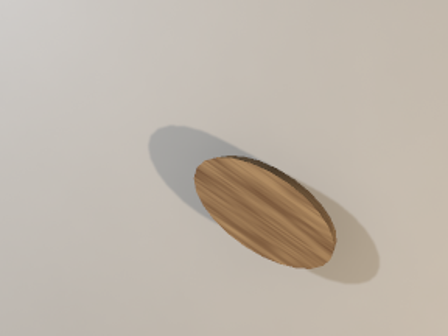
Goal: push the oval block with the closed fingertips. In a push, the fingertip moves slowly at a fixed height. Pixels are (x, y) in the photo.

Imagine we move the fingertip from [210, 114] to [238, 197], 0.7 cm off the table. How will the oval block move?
It slides, and turns counterclockwise by about 20° (seen from above).

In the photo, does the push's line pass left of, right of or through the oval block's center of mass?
Left of it

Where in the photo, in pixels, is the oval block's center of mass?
[269, 211]

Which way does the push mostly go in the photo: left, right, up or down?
down
